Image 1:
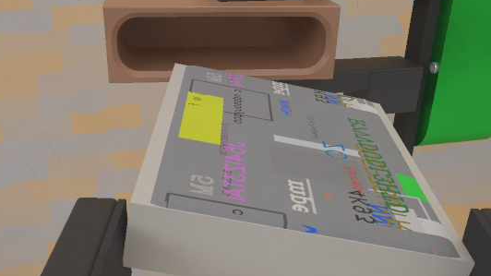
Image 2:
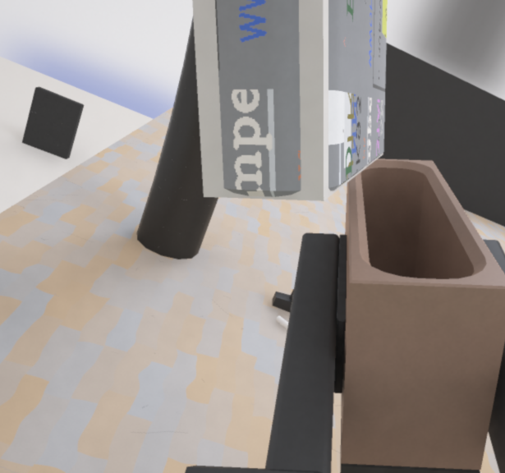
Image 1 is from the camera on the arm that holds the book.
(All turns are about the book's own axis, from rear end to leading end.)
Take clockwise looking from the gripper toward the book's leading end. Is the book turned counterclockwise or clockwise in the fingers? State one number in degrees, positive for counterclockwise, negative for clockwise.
-10
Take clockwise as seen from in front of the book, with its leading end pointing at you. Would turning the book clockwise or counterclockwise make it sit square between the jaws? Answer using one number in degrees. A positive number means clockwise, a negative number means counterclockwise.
10
